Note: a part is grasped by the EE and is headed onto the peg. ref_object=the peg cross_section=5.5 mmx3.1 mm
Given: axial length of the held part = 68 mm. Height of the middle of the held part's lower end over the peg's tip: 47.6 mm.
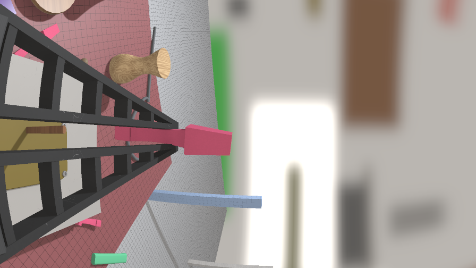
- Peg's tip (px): (64, 129)
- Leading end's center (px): (117, 130)
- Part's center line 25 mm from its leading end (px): (155, 134)
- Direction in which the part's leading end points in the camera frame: [-0.99, -0.11, -0.01]
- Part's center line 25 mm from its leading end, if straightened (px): (153, 130)
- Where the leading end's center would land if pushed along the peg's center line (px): (67, 130)
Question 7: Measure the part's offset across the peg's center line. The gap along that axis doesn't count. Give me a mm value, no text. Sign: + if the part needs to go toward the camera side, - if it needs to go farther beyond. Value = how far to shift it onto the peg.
3.4
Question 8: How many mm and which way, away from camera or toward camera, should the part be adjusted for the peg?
3.4 mm toward the camera.
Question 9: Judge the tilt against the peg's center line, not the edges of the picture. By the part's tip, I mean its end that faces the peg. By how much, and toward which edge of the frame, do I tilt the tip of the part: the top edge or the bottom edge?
6° toward the bottom edge
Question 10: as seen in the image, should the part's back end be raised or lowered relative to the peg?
it should be raised.
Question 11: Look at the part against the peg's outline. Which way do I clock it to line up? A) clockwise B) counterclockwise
A
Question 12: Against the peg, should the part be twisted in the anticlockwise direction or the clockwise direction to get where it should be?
clockwise
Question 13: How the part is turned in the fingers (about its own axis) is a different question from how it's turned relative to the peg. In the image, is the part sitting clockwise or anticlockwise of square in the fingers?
anticlockwise
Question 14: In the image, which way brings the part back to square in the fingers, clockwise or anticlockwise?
clockwise
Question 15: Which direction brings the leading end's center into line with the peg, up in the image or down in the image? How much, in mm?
0.8 mm up
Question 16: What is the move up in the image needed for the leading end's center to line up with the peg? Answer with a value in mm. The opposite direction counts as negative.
0.8
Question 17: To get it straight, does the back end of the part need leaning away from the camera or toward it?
Toward the camera
